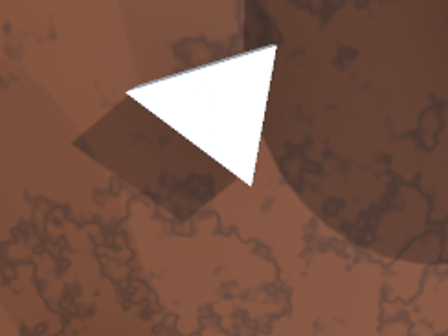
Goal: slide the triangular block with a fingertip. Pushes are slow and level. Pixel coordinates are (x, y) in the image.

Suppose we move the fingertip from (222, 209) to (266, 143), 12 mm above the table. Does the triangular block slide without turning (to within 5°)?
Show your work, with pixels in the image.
In the image, it goes mostly up.
The center of mass is at (219, 105).
The push's line passes right of the center of mass.
Pushing up, right of the center of mass, turns it counterclockwise.
Answer: No
